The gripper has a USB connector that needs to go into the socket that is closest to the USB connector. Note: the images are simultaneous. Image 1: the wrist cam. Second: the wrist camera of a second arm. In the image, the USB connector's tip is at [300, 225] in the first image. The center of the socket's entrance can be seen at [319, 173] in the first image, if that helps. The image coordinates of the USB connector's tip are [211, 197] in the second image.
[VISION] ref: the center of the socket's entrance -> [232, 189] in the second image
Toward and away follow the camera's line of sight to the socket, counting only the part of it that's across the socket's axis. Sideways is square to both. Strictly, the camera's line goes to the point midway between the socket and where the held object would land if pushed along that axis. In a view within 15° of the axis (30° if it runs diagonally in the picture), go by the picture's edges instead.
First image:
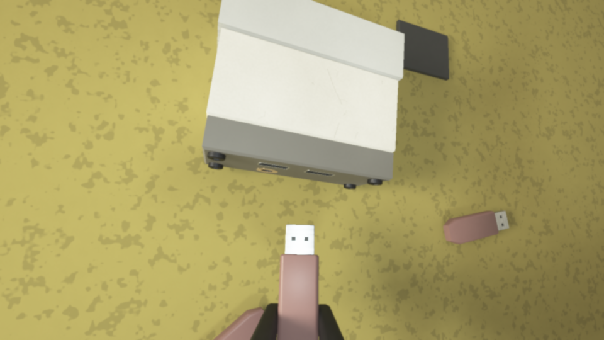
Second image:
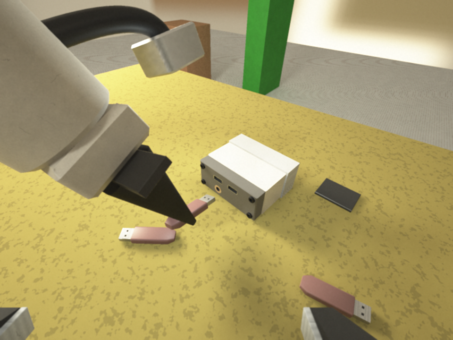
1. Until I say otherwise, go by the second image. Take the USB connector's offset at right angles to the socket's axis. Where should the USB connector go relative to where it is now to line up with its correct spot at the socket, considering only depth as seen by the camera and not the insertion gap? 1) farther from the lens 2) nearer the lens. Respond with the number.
2
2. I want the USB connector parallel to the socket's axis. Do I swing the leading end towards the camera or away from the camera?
Towards
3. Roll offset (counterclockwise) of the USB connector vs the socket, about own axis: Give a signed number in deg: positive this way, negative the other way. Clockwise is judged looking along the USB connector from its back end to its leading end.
18
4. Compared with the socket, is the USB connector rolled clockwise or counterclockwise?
Counterclockwise
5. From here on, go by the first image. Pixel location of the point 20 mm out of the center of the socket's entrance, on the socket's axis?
[315, 217]
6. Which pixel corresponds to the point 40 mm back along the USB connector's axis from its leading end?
[297, 330]
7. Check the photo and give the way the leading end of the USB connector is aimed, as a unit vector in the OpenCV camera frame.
[0.02, -0.96, 0.28]
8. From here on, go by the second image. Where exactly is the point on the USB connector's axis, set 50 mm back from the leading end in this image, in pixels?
[170, 224]
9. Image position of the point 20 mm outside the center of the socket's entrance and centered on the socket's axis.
[218, 199]
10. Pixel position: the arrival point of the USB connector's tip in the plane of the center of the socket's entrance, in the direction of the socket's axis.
[227, 185]
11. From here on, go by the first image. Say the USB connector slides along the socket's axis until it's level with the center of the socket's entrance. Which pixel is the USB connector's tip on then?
[305, 170]
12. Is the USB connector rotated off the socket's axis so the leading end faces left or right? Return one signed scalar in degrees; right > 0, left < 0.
-5
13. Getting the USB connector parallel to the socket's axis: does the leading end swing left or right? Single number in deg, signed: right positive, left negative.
5
